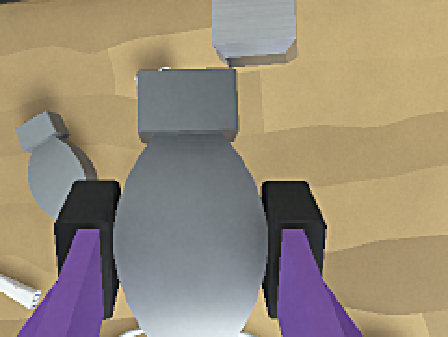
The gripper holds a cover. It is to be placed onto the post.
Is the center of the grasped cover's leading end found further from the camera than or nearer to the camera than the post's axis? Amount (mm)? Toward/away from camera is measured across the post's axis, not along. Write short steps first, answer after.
Leading end at [187, 78], post at [256, 60]
Gap along the axis ≈ 0.5 mm
Pushed straight on, it lands at [187, 76]
Its miss has a component of 14.6 px further from the camera
Scale that way ≈ 1.55 px/mm
Offset = 14.6 / 1.55 = 9.4 mm
So: further, 9.4 mm
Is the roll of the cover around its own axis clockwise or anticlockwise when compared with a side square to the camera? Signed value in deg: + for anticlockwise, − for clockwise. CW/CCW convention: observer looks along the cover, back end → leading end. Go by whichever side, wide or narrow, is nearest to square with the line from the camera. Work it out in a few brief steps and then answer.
Across its leading end, its midline runs from [139, 79] to [234, 77]
Square to the camera, that would run from [139, 79] to [234, 77]
So it's rolled about 0°
So: 0
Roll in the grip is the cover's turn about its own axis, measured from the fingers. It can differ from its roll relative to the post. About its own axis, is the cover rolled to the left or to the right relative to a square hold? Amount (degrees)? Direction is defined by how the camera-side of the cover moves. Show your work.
Across its leading end, its midline runs from [139, 79] to [234, 77]
Square in the fingers, that would run from [139, 79] to [234, 77]
So it's rolled about 0°
So: 0 degrees
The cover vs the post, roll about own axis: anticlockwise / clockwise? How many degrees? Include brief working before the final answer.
Across its leading end, its midline runs from [139, 79] to [234, 77]
Matched to the post, that would run from [141, 82] to [233, 74]
So it's rolled about 13° clockwise
So: clockwise, 13 degrees
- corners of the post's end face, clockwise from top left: [224, 57], [285, 53], [287, 63], [229, 67]
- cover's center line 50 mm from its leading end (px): [193, 333]
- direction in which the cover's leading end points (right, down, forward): [-0.03, -0.99, 0.17]
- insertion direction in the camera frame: [-0.01, -0.98, 0.18]
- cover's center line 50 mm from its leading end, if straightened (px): [187, 334]
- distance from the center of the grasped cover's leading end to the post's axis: 16.6 mm
